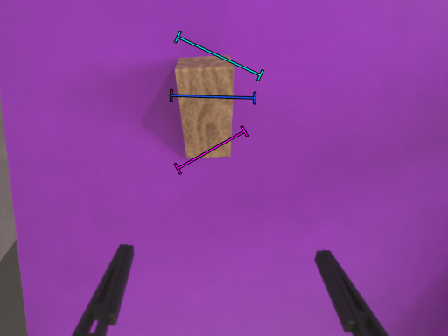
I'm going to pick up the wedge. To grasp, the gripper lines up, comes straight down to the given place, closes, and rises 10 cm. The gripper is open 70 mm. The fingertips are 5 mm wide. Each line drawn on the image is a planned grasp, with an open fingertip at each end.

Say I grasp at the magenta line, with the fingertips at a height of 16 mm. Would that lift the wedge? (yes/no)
no
